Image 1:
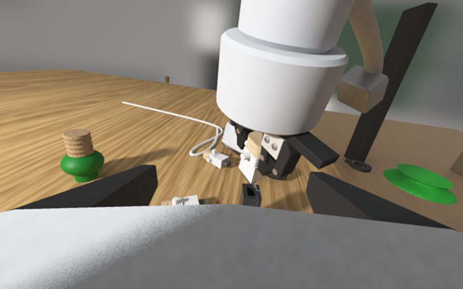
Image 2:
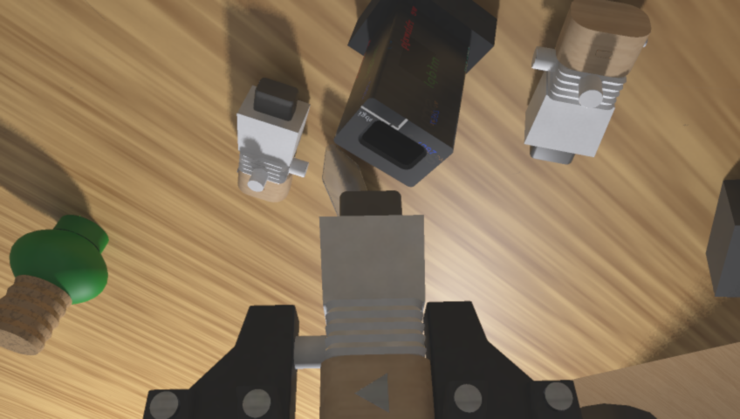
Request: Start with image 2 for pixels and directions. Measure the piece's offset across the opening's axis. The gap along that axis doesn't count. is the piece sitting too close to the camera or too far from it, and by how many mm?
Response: too far from the camera, 3.8 mm
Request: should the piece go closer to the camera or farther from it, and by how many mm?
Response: closer to the camera, 3.8 mm
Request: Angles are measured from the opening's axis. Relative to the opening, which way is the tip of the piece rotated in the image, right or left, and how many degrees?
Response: Left, 14.2 degrees
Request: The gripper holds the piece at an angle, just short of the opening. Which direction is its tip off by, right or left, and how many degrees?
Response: Left, 14.2 degrees
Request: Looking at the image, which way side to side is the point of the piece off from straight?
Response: Left
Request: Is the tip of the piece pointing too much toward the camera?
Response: Yes
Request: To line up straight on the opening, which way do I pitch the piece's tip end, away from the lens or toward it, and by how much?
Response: Away from the lens, 5.8°
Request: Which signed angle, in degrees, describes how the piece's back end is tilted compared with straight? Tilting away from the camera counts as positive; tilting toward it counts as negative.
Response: +5.8°
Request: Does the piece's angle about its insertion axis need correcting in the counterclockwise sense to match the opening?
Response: No.
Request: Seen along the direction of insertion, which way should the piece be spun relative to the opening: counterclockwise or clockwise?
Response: It should be spun clockwise.
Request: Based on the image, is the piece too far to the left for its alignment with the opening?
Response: Yes
